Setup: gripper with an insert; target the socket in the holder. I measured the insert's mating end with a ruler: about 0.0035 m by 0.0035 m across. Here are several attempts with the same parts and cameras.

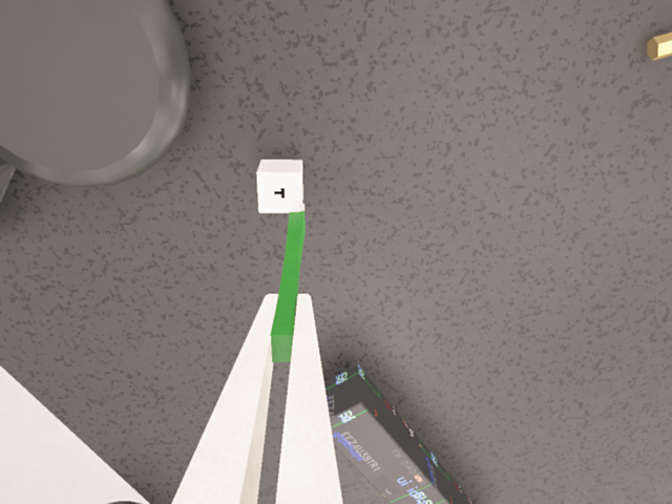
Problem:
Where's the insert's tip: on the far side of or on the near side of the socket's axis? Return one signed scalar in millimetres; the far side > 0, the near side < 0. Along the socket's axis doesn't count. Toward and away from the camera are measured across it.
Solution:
3.9

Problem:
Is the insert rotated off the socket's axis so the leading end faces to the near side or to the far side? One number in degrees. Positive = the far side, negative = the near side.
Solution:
0

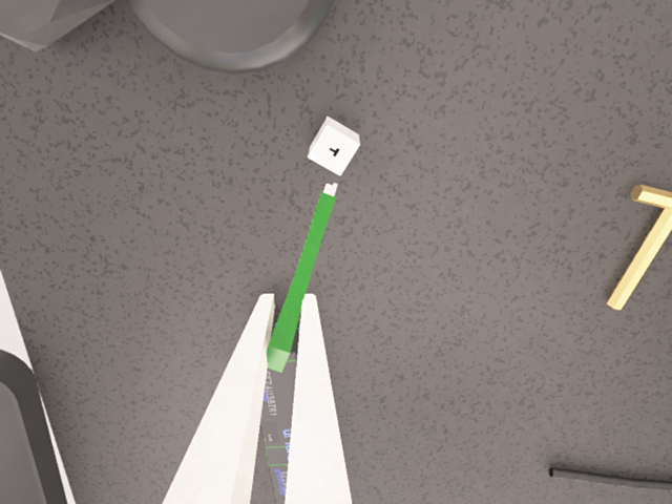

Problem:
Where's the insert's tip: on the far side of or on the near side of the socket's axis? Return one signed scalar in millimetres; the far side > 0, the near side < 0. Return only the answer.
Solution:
2.8

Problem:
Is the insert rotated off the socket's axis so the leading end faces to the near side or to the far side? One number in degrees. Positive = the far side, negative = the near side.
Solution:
-9

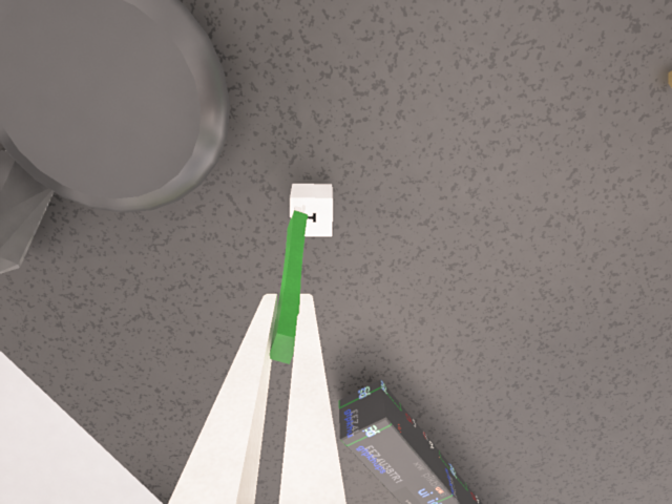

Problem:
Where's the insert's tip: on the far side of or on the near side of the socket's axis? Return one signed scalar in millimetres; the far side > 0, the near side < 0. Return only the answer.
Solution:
-4.0

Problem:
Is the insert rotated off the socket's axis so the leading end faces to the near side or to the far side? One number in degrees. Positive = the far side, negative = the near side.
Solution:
0
